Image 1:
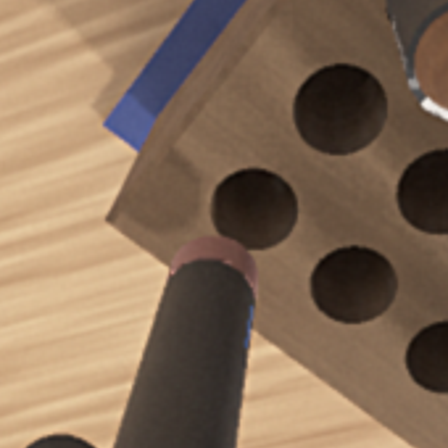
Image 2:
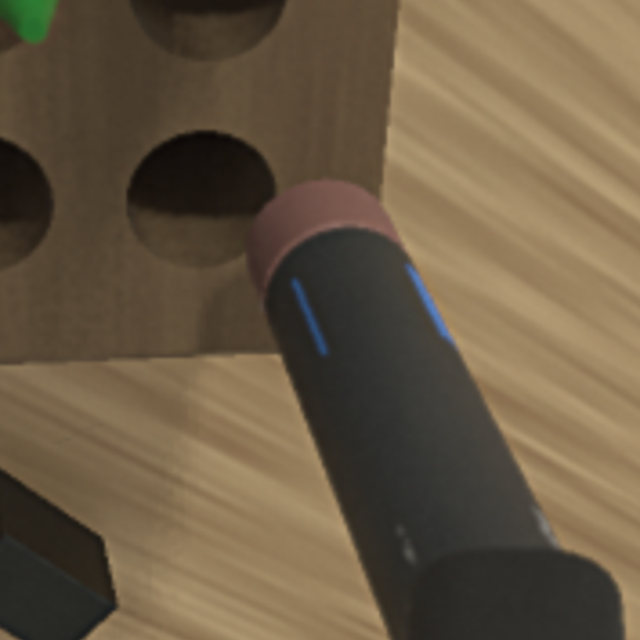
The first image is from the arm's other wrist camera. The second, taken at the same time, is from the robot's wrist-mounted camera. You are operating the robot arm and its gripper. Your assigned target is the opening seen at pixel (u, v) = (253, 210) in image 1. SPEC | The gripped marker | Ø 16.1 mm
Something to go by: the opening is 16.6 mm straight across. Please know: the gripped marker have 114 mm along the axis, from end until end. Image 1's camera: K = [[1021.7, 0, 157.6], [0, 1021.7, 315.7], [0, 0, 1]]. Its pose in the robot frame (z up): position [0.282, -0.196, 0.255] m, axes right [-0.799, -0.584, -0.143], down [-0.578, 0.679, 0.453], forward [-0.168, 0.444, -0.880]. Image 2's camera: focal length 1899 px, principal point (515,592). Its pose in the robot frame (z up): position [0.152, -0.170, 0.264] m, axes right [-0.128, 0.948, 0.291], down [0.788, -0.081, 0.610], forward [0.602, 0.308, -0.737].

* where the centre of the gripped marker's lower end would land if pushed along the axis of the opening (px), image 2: (297,198)
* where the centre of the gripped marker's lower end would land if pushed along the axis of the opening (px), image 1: (219,250)
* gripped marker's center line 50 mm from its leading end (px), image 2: (441,516)
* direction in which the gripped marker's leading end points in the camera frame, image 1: [0.14, -0.45, 0.88]
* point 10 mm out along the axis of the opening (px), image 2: (218,244)
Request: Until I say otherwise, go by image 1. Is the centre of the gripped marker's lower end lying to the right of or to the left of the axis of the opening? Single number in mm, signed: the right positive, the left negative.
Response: -4.8
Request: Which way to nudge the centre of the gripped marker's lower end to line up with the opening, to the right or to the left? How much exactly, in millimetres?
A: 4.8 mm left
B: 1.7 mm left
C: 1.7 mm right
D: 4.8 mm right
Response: D
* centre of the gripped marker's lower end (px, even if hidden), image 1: (214,274)
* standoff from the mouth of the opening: 10.9 mm
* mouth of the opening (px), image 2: (202,201)
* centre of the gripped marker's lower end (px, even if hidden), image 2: (318,244)
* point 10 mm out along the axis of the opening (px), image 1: (250,230)
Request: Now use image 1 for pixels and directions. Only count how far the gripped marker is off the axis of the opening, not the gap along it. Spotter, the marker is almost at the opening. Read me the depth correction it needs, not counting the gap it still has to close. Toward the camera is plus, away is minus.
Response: +9.4 mm
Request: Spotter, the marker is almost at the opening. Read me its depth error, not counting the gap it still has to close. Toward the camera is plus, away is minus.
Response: -9.4 mm
